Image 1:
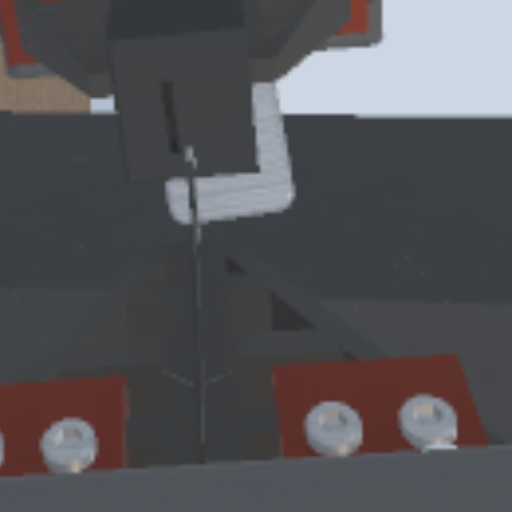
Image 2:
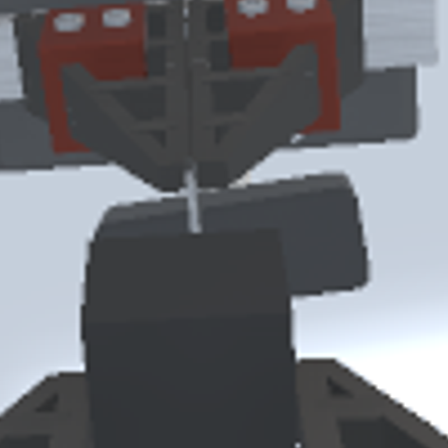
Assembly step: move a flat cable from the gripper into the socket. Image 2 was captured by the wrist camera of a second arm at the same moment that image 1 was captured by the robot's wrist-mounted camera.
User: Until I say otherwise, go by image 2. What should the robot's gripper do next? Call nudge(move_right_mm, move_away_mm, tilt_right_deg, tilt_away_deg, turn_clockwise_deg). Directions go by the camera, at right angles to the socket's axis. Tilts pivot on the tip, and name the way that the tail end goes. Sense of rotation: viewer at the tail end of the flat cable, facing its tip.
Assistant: nudge(-3.2, 0.1, -1, -7, -1)

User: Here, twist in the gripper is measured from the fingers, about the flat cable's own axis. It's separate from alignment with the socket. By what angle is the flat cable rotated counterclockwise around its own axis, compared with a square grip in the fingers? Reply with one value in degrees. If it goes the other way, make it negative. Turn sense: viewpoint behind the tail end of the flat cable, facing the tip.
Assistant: 0
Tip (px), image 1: (193, 188)
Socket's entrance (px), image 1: (170, 119)
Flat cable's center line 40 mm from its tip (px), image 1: (201, 385)
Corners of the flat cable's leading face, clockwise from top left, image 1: (186, 147), (193, 146), (200, 230), (194, 230)
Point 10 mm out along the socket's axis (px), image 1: (170, 156)
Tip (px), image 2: (194, 229)
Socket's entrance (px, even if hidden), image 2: (170, 317)
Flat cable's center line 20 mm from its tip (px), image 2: (193, 170)
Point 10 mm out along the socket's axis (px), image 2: (170, 267)
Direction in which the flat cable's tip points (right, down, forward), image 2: [-0.05, 0.20, -0.98]
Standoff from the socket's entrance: 18.3 mm
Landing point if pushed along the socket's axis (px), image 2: (198, 316)
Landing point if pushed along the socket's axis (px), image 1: (191, 116)
